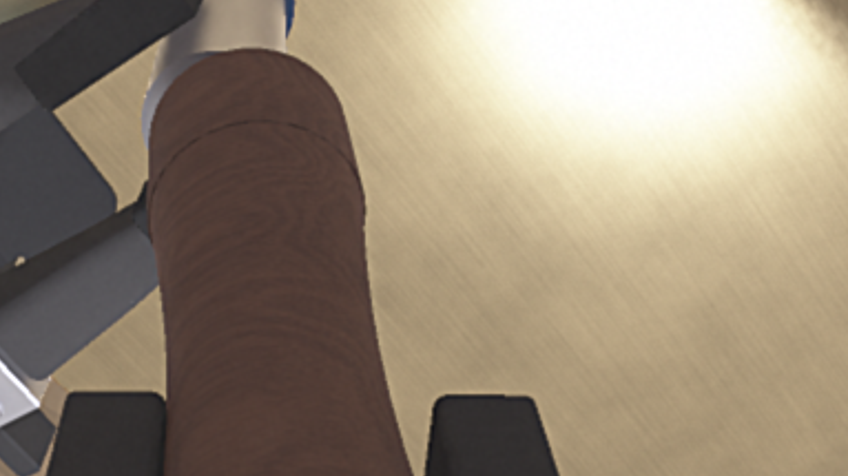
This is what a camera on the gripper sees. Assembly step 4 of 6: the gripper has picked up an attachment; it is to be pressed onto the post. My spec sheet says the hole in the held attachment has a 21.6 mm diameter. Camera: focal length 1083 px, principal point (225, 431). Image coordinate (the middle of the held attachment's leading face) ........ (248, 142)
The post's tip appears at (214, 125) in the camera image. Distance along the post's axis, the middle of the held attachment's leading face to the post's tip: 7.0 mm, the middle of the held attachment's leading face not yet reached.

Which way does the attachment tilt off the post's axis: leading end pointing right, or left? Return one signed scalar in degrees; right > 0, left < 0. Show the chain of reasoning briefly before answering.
Leading end at (248, 142)
50 mm back along its center line: (276, 395)
If it were straight, that would be at (239, 347)
The difference has a component of 42.2 px right
At about 10.37 px/mm, that's 42.2 / 10.37 = 4.1 mm
Its rear end leans asin(4.1 / 50) = 5° that way, so its leading end points left
So: -5
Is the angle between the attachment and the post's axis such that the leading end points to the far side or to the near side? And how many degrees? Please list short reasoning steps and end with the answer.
If it were straight, the attachment would be seen about 22° from end-on
It's seen about 29° from end-on
Its rear end leans 29 - 22 = 7° to the far side, so its leading end points to the near side
So: Near side, 7 deg
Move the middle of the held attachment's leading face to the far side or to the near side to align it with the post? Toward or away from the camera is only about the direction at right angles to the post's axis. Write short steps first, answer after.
Leading end at (248, 142), post at (214, 125)
Gap along the axis ≈ 7.0 mm
Pushed straight on, it lands at (248, 122)
Its miss has a component of 5.6 px to the near side
Scale that way ≈ 7.08 px/mm
Offset = 5.6 / 7.08 = 0.8 mm
So: Far side
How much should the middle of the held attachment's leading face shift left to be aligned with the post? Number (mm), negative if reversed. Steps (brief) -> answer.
Leading end at (248, 142), post at (214, 125)
Gap along the axis ≈ 7.0 mm
Pushed straight on, it lands at (248, 122)
Its miss has a component of 33.8 px right
Scale that way ≈ 7.31 px/mm
Offset = 33.8 / 7.31 = 4.6 mm
So: +4.6
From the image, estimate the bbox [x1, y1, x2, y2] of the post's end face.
[141, 51, 288, 194]
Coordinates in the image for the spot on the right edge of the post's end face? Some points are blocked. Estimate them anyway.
(288, 131)
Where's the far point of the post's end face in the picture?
(210, 193)
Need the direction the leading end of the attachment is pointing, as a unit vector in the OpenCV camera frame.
[-0.04, -0.69, 0.72]
